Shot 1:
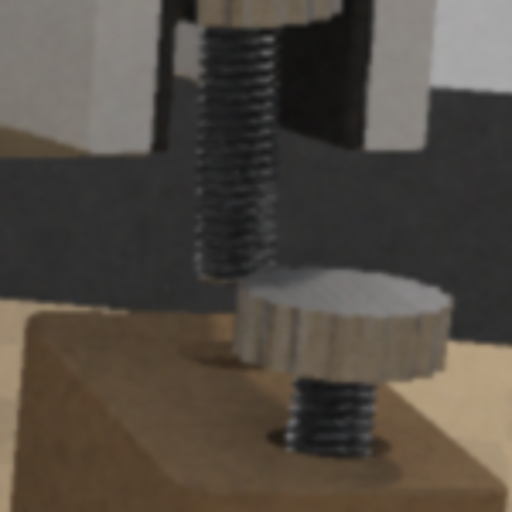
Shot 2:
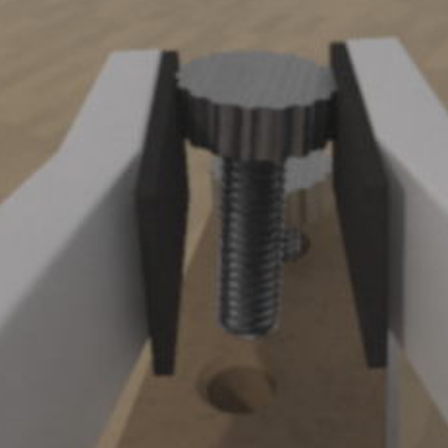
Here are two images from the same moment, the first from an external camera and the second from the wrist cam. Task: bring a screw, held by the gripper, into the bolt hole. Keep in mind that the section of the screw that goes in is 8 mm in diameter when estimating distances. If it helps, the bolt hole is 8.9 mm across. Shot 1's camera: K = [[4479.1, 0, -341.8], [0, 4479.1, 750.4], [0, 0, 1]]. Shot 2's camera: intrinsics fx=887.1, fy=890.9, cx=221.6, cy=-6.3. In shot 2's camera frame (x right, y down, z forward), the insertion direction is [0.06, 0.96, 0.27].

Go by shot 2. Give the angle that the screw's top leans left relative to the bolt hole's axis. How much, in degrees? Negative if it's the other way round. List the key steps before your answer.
Leading end at (247, 321)
30 mm back along its center line: (256, 94)
If it were straight, that would be at (234, 95)
The difference has a component of 22.9 px right
At about 8.68 px/mm, that's 22.9 / 8.68 = 2.6 mm
Its top leans asin(2.6 / 30) = 5° that way, so its leading end points left
=> -5
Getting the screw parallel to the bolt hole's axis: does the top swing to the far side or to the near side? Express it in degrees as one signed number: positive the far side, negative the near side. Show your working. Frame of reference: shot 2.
If it were straight, the screw would be seen about 54° from end-on
It's seen about 55° from end-on
Its top leans 55 - 54 = 1° to the far side, so its leading end points to the near side
=> -1
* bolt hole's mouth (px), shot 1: (235, 355)
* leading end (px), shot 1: (234, 274)
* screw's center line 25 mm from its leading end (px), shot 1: (240, 17)
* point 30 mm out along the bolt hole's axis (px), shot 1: (265, 48)
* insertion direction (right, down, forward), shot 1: [-0.05, 0.95, 0.32]
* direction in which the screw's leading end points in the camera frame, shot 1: [0.02, 0.93, 0.36]
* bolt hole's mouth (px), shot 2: (240, 381)
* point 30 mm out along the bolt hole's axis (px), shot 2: (227, 163)
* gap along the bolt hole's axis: 8.2 mm
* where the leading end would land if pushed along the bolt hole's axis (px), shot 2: (250, 377)
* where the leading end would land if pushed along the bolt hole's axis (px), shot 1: (226, 357)
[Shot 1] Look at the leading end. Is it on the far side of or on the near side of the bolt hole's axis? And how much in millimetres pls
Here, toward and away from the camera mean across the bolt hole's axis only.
near side, 1.1 mm
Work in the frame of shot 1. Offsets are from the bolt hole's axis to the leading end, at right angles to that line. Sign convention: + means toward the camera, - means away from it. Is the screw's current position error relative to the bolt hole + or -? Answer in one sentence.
The error is +.
